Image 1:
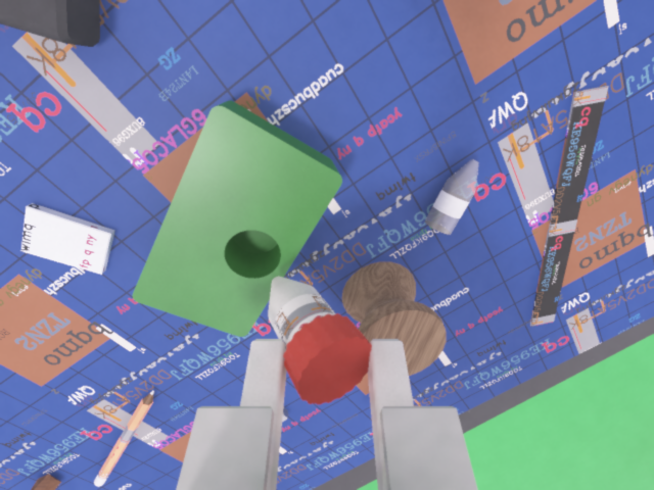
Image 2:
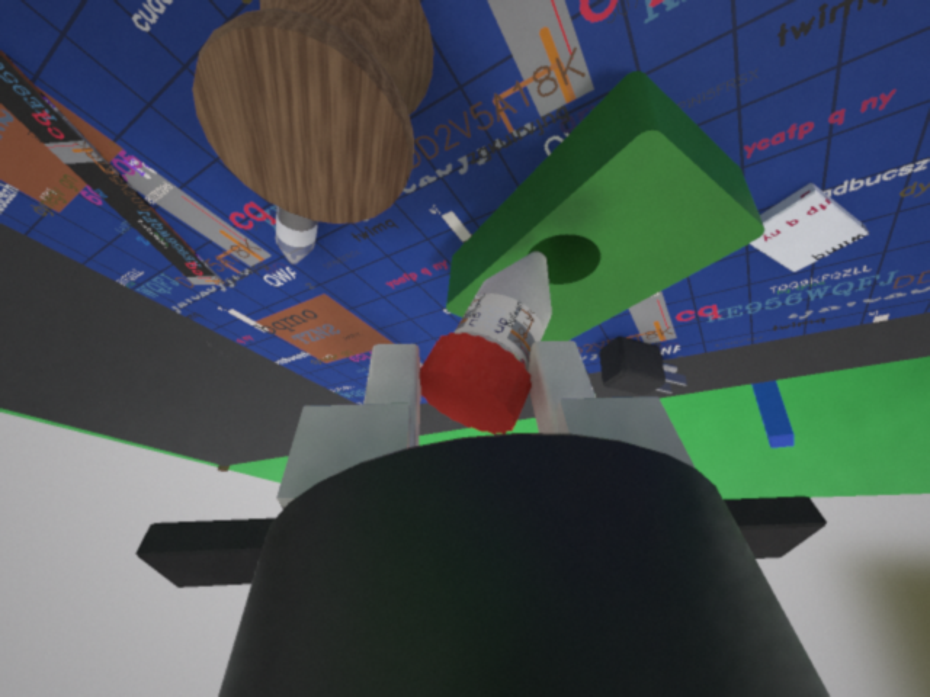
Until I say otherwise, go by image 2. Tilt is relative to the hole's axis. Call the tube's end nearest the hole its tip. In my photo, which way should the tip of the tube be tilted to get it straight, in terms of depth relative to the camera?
Toward the camera
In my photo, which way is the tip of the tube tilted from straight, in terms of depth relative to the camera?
Away from the camera
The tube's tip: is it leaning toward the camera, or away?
away
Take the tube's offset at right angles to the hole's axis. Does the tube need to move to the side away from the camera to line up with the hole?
Yes
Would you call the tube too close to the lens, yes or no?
Yes
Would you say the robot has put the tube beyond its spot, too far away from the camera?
No
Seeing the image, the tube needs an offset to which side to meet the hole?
The right
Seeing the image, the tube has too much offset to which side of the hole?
The left
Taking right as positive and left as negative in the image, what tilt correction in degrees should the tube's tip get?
-20°
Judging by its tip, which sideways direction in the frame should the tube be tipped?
Left
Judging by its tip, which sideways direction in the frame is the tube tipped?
Right
